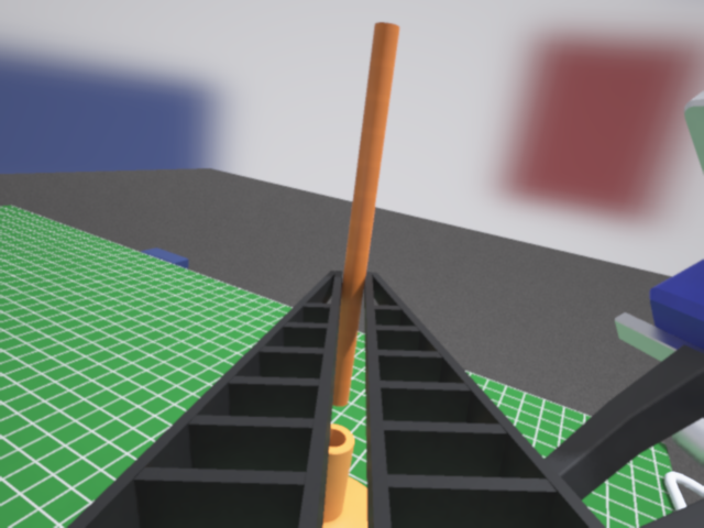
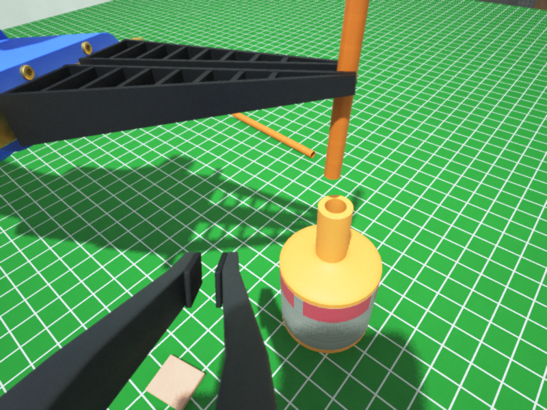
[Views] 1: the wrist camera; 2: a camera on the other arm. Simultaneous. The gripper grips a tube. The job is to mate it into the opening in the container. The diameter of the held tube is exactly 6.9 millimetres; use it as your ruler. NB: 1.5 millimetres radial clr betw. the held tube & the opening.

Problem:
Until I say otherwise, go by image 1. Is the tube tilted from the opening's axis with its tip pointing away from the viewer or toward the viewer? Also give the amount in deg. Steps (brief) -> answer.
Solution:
If it were straight, the tube would be seen about 56° from end-on
It's seen about 58° from end-on
Its back end leans 58 - 56 = 2° away from the viewer, so its tip points toward the viewer
Final answer: toward, 2°

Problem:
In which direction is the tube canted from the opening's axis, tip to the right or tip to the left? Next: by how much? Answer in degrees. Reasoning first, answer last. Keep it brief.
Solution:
Tip at [338, 400]
50 mm back along its center line: [356, 257]
If it were straight, that would be at [359, 260]
The difference has a component of 2.7 px to the left
At about 3.29 px/mm, that's 2.7 / 3.29 = 0.8 mm
Its back end leans asin(0.8 / 50) = 1° that way, so its tip points to the right
Final answer: right, 1°

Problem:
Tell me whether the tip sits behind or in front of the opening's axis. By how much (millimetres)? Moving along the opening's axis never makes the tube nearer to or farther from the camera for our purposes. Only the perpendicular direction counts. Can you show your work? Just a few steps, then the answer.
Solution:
Image 1: tip at [338, 400], opening at [332, 437]
Image 2: tip at [332, 174], opening at [335, 205]
Let g be the gap along the axis, d the offset away from image 1's camera, and s the offset to the right in image 1
s ≈ 0.0 mm
In image 1 it looks 11.8 mm out along the axis: 0.78 g + 0.62 d = 11.8
In image 2 it looks -2.7 mm across the axis (right is positive): 1.0 d - 0.08 s = -2.7
Solving: g = 17.3 mm, d = -2.7 mm
Final answer: in front, 2.7 mm

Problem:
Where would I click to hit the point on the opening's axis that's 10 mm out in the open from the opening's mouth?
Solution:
[336, 413]

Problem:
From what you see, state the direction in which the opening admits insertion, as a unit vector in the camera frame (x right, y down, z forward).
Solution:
[-0.14, 0.94, 0.32]

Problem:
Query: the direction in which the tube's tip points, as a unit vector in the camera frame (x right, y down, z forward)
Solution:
[-0.13, 0.95, 0.28]

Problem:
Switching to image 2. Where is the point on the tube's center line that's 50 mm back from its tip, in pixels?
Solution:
[350, 51]

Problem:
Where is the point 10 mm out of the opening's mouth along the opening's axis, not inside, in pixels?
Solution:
[337, 188]

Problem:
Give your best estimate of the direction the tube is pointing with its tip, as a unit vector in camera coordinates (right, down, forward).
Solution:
[-0.01, 0.73, 0.68]

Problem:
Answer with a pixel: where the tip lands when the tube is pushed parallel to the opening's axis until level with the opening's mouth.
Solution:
[329, 205]

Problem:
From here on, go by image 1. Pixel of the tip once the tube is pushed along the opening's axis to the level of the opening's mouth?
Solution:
[331, 442]

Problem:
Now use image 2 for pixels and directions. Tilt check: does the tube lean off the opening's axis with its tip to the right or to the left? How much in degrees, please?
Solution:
left, 3°
